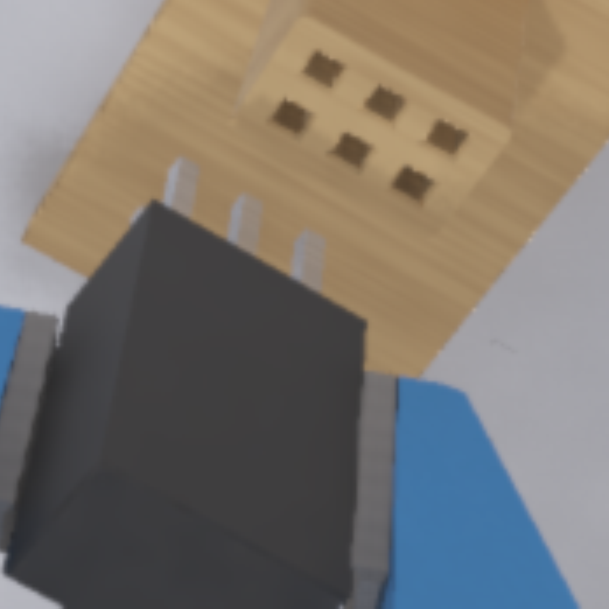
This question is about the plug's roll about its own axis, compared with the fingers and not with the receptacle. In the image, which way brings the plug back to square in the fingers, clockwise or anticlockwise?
anticlockwise

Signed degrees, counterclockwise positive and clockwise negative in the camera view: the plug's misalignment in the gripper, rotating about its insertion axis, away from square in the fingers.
-25°

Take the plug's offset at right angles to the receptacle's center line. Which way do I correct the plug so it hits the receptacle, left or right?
right

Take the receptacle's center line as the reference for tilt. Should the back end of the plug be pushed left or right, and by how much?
Left, 6°

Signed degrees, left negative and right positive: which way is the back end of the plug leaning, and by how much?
+6°

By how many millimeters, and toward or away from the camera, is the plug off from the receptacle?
3 mm away from the camera.

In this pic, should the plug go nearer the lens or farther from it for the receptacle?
Nearer

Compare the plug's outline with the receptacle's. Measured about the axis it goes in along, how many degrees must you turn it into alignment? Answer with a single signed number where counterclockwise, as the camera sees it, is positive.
+5 degrees

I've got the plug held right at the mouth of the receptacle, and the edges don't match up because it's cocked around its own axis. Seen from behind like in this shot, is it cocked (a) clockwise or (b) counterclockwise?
a
